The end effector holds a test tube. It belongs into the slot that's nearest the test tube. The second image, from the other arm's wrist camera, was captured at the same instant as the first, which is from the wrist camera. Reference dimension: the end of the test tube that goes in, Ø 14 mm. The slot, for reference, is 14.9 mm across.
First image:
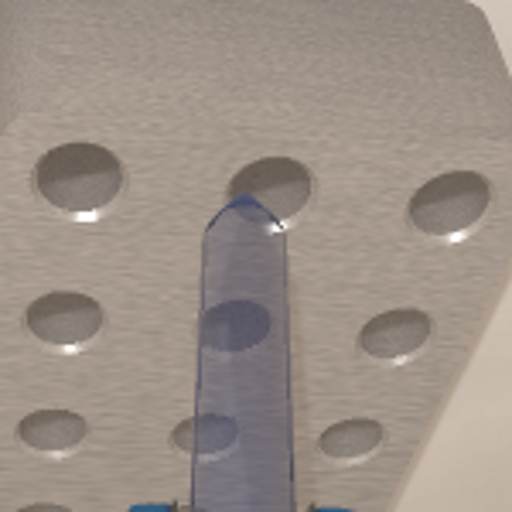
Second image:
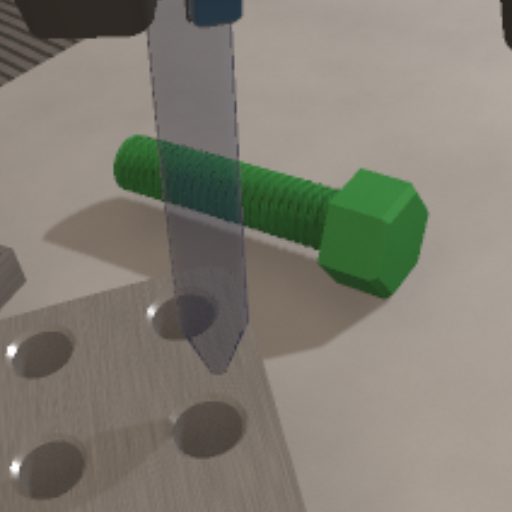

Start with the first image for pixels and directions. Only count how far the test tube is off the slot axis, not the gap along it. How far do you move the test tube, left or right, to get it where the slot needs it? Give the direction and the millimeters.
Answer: 4.7 mm right

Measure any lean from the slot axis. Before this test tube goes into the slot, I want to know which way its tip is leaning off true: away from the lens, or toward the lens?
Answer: Away from the lens

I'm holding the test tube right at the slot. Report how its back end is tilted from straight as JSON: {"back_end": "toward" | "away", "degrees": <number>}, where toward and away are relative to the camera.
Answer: {"back_end": "toward", "degrees": 10}

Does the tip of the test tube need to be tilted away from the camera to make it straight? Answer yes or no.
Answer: no

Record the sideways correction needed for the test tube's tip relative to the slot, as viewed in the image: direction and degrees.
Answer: Left, 6°

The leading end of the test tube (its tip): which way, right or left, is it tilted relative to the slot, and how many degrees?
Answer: Right, 6°

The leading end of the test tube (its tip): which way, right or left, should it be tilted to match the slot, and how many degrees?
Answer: Left, 6°

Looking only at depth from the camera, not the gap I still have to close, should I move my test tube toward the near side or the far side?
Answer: Toward the far side.
